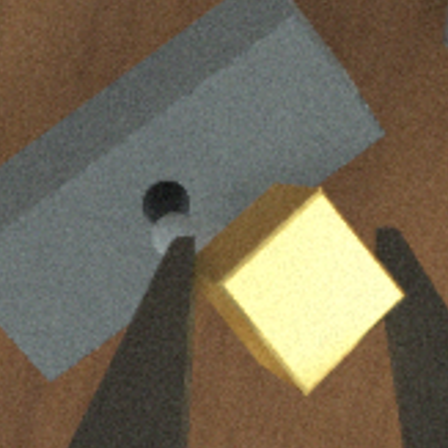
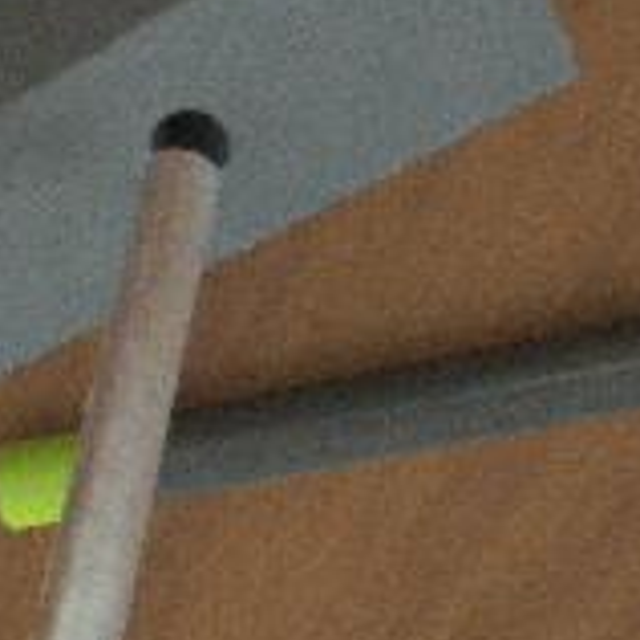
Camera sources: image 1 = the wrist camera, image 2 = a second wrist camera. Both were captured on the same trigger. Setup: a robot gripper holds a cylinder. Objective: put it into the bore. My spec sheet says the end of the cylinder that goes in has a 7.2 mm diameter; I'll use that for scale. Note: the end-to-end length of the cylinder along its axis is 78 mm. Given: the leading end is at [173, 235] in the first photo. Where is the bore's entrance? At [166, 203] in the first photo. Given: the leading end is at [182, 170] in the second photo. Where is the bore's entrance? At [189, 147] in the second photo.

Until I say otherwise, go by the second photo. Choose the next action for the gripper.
Tilt the cylinder's back end 10° to the right and 20° toward the viewer, pivoting on its leading end. Move the cylinder 0.6 mm to the right and 2.2 mm away from the viewer. Then slide it straight in.
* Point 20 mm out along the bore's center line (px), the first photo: [170, 256]
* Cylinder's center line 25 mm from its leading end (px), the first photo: [204, 247]
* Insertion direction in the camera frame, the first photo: [-0.13, -0.18, 0.98]
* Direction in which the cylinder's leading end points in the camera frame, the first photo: [-0.27, 0.17, 0.95]
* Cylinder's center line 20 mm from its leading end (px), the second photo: [143, 341]
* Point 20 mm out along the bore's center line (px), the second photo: [190, 258]
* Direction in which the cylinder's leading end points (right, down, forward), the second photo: [0.23, -0.81, 0.53]
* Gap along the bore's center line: 8.0 mm
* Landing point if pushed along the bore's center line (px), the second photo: [182, 128]
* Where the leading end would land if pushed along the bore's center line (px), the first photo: [171, 215]
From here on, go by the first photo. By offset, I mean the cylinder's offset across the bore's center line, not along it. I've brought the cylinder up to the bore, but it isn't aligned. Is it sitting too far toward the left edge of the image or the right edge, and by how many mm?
The right edge, 0.7 mm
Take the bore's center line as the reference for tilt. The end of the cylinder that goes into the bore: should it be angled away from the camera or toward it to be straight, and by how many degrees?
Toward the camera, 20°
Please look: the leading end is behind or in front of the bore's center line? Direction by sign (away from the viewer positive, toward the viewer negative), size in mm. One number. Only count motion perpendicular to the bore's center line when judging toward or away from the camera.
+2.1
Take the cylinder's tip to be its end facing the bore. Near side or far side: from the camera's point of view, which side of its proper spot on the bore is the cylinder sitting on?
Far side
